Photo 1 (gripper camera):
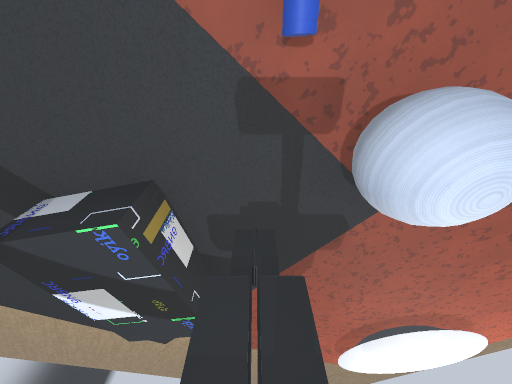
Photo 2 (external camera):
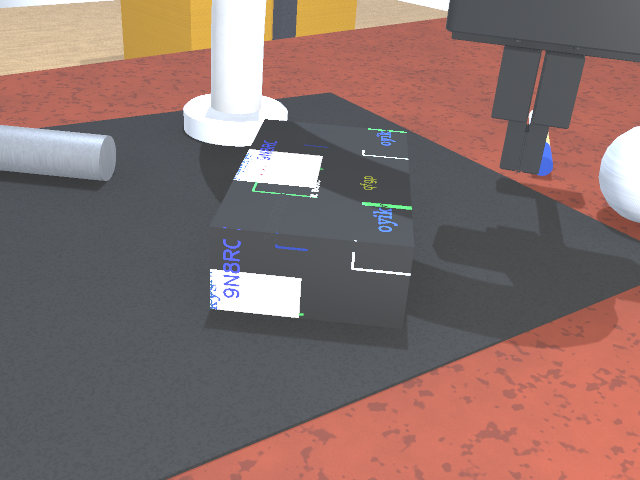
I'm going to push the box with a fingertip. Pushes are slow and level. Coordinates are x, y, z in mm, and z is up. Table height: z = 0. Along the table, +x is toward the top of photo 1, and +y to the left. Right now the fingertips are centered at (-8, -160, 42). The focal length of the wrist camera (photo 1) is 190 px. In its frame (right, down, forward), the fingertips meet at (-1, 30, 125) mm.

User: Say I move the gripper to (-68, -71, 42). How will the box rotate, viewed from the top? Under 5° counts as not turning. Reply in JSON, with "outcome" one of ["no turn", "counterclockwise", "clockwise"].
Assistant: {"outcome": "no turn"}

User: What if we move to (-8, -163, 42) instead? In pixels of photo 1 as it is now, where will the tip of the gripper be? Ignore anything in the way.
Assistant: (259, 237)

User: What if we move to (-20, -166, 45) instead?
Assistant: (263, 253)

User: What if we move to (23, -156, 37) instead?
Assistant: (247, 195)

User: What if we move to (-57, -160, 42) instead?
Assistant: (254, 278)

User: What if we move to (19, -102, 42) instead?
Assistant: (154, 206)

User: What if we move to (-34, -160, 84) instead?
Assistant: (254, 328)
